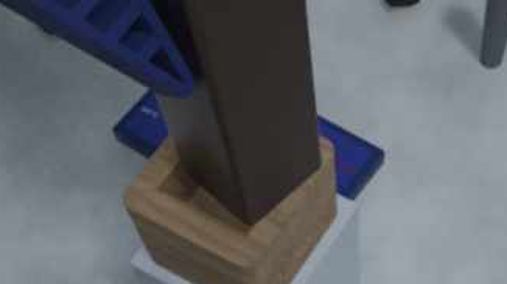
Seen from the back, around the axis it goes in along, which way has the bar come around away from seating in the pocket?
Clockwise
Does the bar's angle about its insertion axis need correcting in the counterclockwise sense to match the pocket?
Yes.
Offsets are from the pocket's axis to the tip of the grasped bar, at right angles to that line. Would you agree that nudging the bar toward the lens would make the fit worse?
Yes
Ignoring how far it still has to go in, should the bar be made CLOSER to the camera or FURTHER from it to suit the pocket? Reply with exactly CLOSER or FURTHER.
FURTHER
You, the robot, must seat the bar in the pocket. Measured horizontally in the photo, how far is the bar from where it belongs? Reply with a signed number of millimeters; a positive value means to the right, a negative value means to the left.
+7.1 mm
